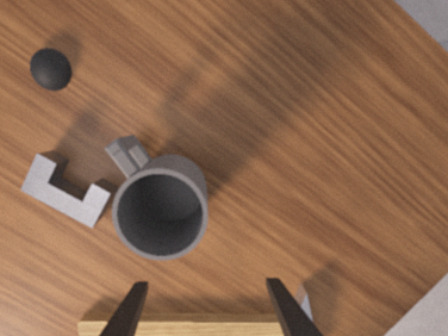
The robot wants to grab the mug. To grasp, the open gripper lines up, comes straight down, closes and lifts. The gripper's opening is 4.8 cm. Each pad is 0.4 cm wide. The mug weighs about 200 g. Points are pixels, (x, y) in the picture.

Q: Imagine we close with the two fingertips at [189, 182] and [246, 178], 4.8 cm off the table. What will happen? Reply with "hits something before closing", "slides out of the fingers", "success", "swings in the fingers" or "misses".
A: success
